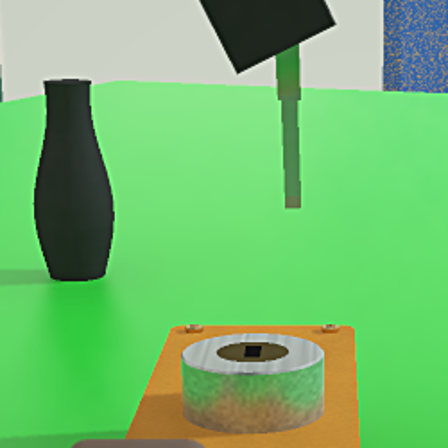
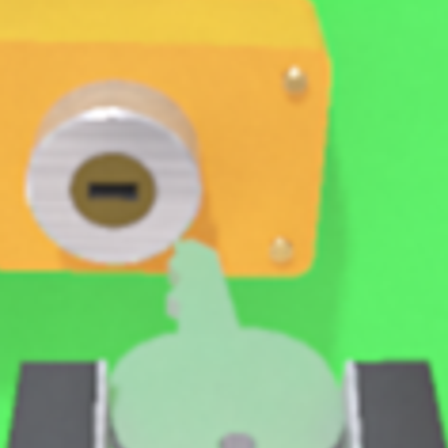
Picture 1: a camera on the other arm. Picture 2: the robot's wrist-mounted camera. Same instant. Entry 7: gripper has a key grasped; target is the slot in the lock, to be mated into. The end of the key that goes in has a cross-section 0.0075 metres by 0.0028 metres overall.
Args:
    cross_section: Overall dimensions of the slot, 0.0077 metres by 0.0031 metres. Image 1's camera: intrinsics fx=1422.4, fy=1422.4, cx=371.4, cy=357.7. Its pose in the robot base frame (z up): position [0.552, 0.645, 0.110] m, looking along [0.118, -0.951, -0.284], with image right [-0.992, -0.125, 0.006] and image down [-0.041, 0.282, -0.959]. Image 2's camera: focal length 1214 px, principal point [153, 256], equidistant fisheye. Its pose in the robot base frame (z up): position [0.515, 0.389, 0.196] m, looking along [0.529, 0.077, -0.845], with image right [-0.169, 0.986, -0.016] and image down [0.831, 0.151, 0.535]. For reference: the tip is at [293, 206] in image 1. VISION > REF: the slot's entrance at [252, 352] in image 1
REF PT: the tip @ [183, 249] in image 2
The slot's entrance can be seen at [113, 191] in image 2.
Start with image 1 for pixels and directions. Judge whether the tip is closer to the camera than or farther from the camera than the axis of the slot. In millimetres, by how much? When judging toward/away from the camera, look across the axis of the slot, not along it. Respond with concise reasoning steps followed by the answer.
Image 1: tip at [293, 206], slot at [252, 352]
Image 2: tip at [183, 249], slot at [113, 191]
Let g be the gap along the axis, d the offset away from image 1's camera, and s the offset to the right in image 1
s ≈ 7.6 mm
In image 1 it looks 25.1 mm out along the axis: 0.96 g + 0.28 d = 25.1
In image 2 it looks 9.6 mm across the axis (right is positive): -0.99 d - 0.12 s = 9.6
Solving: g = 29.2 mm, d = -10.6 mm
So: Closer, 10.6 mm
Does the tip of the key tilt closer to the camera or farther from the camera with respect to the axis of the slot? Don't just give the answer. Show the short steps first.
If it were straight, the key would be seen about 80° from end-on
It's seen about 72° from end-on
Its rear end leans 80 - 72 = 8° closer to the camera, so its tip points farther from the camera
So: Farther
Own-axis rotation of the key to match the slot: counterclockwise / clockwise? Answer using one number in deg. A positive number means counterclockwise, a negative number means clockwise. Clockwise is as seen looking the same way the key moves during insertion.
-2
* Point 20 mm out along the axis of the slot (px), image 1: [250, 246]
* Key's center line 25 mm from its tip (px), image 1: [288, 62]
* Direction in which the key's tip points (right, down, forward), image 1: [0.01, 0.91, 0.41]
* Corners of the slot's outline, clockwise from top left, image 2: [87, 181], [138, 182], [138, 200], [87, 199]
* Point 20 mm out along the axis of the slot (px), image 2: [106, 262]
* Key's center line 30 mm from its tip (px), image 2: [222, 401]
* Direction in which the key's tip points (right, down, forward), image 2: [-0.12, -0.55, 0.83]
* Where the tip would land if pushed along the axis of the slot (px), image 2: [182, 145]
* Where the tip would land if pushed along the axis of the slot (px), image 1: [294, 367]
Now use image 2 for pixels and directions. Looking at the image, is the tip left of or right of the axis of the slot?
Right
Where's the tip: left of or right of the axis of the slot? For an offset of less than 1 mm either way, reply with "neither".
Right
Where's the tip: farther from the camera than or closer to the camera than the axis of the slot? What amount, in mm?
Closer, 8.3 mm
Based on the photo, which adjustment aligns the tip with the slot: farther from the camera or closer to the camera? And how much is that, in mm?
Farther, 8.3 mm
